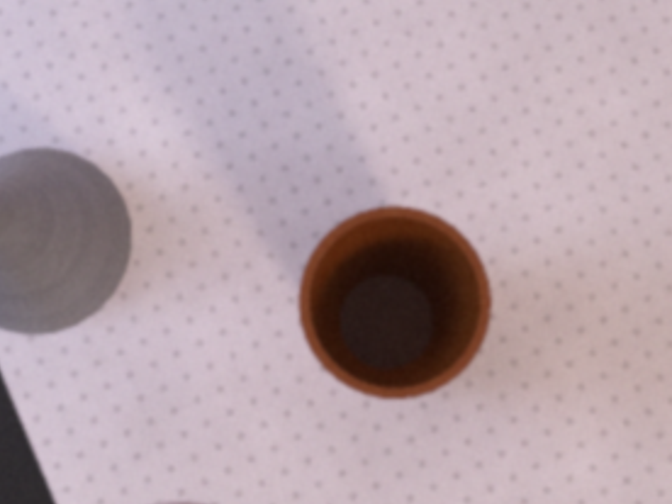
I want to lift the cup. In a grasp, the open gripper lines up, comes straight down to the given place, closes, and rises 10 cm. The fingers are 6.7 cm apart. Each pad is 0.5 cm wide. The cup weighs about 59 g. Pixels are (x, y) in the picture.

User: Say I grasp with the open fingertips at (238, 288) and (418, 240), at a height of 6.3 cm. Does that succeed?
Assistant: No
